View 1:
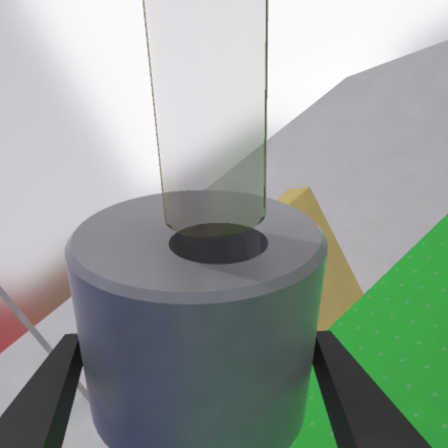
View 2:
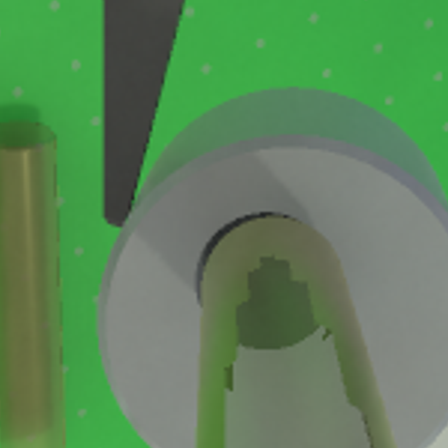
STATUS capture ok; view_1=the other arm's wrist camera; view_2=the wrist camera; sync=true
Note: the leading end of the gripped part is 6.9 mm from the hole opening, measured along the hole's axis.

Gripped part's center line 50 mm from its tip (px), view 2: [285, 382]
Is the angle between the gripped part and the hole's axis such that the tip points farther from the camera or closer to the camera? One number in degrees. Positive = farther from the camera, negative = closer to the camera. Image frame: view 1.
1
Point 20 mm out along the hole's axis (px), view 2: [263, 315]
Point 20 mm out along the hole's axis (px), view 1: [218, 162]
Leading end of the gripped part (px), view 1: [214, 218]
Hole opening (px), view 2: [265, 282]
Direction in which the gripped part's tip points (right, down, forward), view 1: [0.11, 0.84, 0.53]
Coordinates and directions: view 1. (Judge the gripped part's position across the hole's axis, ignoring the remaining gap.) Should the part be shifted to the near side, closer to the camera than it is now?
No
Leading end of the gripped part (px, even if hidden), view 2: [273, 285]
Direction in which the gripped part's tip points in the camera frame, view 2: [0.03, -0.37, 0.93]
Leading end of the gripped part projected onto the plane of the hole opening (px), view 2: [273, 274]
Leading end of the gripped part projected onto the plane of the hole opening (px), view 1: [214, 244]
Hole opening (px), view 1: [217, 241]
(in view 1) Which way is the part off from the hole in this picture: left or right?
left
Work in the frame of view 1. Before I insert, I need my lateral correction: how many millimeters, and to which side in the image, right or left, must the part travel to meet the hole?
1 mm, right
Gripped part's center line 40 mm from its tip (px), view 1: [206, 30]
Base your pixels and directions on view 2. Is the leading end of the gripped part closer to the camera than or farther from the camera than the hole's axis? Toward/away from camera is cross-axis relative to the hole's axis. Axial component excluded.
Closer
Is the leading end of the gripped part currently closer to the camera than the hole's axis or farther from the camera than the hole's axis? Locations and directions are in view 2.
Closer
